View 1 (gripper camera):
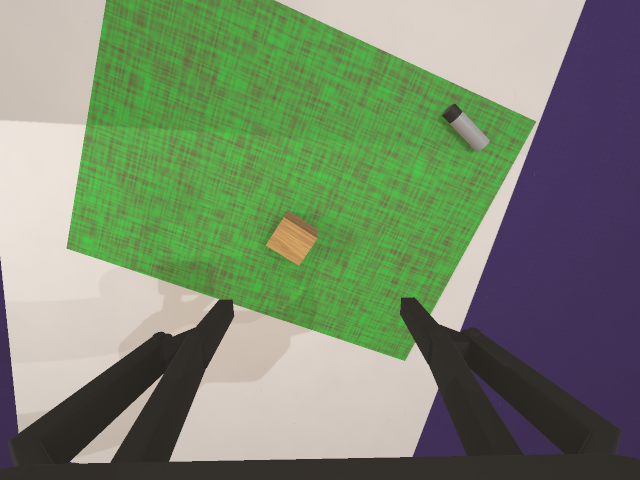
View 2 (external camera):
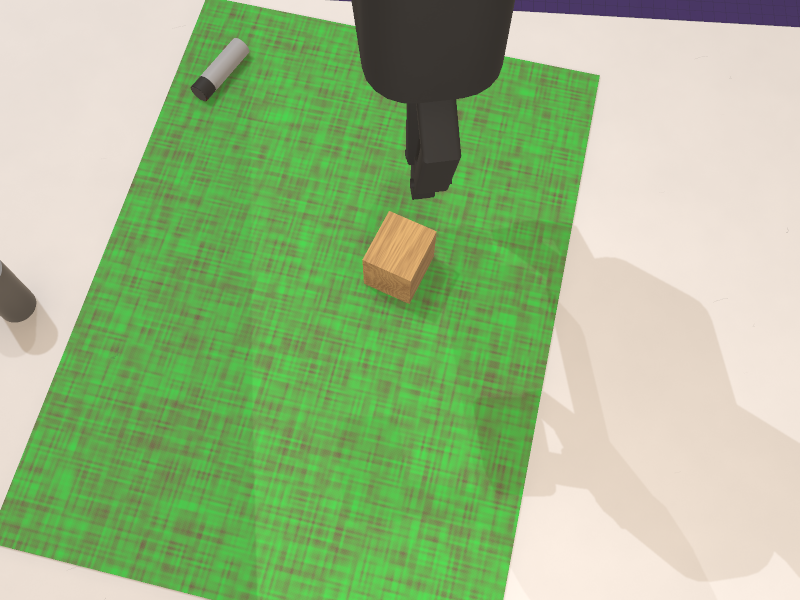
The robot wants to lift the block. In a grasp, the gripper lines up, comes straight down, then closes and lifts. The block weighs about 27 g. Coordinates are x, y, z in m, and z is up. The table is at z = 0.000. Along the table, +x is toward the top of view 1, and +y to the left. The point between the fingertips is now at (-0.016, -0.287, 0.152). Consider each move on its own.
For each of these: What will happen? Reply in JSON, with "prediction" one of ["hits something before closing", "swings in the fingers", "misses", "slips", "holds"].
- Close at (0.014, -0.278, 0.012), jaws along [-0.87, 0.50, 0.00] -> {"prediction": "holds"}
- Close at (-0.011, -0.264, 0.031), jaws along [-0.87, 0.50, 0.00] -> {"prediction": "holds"}
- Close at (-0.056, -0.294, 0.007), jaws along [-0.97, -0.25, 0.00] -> {"prediction": "hits something before closing"}
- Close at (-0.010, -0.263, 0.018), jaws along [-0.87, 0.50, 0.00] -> {"prediction": "holds"}
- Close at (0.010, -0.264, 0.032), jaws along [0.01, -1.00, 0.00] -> {"prediction": "slips"}
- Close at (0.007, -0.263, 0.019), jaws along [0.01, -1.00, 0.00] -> {"prediction": "slips"}
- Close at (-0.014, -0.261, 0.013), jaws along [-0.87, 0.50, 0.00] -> {"prediction": "holds"}
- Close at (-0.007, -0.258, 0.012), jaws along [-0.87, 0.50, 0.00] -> {"prediction": "holds"}
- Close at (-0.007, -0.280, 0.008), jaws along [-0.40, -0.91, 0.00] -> {"prediction": "holds"}
